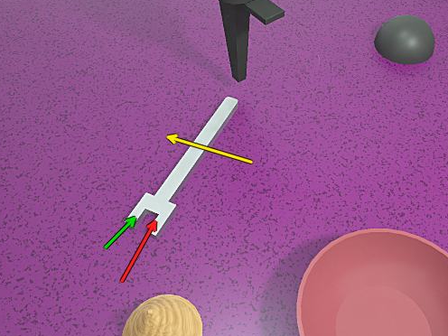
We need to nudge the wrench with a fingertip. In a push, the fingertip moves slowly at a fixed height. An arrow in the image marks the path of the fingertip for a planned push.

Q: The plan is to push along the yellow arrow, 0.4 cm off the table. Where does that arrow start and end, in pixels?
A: From (251, 162) to (168, 136)

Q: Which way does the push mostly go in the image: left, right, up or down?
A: left

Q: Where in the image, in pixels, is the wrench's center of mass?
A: (187, 164)

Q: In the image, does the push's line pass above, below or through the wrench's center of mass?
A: Above it

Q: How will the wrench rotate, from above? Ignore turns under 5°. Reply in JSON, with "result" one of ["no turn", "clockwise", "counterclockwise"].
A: {"result": "counterclockwise"}
